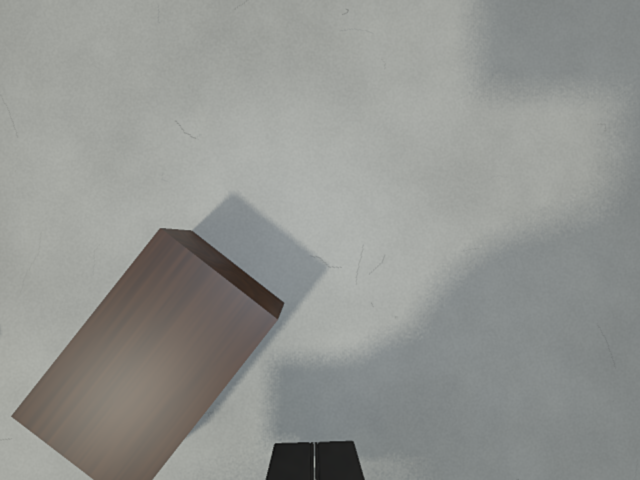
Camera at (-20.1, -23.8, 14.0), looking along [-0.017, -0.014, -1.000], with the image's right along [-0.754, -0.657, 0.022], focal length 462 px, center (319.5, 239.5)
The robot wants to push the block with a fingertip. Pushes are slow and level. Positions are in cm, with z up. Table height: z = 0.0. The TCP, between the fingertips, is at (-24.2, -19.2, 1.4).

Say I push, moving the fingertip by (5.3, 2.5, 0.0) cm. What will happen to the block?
It slides, and turns clockwise by about 45° (seen from above).

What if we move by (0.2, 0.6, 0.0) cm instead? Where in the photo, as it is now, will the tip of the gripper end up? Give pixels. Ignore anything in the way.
(294, 477)
